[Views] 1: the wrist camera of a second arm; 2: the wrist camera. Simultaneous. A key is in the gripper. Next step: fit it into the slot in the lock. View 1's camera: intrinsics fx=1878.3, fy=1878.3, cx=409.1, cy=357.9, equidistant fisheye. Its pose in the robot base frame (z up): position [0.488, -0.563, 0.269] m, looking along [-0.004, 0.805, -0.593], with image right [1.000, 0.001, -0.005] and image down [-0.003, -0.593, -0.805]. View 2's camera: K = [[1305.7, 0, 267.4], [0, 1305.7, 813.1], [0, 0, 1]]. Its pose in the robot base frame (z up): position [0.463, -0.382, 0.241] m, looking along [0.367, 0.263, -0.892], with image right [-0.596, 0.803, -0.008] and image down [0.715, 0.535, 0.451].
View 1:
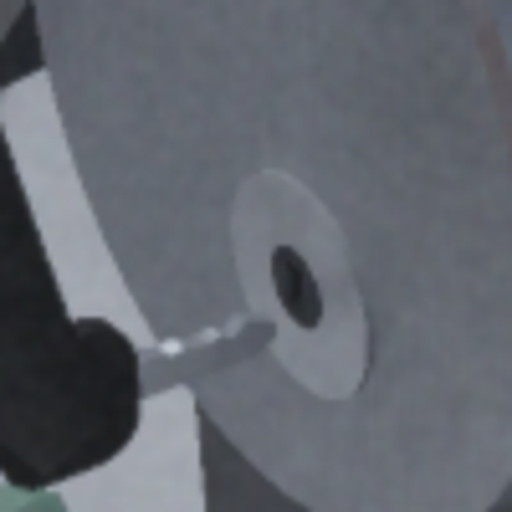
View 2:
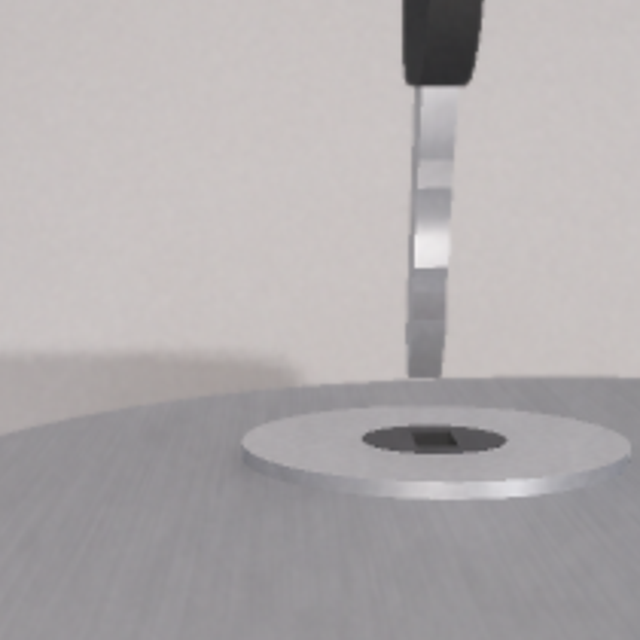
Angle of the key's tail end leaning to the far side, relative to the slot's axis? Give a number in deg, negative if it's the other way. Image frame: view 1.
-2
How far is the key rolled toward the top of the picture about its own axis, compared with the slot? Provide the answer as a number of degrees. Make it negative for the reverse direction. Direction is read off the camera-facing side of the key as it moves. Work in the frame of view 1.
+1
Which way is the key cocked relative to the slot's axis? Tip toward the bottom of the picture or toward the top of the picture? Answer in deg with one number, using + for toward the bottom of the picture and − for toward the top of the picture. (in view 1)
+2
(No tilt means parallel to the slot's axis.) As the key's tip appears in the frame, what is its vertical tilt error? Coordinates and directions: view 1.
Tip tilted down
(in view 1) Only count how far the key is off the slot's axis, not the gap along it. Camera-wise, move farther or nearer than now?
Nearer
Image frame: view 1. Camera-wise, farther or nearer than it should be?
Farther
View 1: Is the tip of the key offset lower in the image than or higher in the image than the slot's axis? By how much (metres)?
0.0033 m lower
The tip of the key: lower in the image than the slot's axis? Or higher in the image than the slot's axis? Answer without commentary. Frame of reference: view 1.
lower
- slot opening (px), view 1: [296, 287]
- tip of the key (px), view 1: [271, 324]
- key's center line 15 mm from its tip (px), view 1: [174, 361]
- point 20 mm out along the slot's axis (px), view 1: [166, 341]
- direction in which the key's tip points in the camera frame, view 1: [0.79, -0.32, 0.52]
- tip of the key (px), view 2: [423, 375]
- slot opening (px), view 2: [433, 439]
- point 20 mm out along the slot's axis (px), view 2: [446, 170]
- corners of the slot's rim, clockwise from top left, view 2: [409, 431], [449, 431], [459, 447], [417, 447]
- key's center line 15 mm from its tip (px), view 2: [432, 177]
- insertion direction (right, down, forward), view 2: [0.01, 0.89, 0.45]
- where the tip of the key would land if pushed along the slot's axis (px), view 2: [421, 430]
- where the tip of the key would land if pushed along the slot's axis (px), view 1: [300, 312]
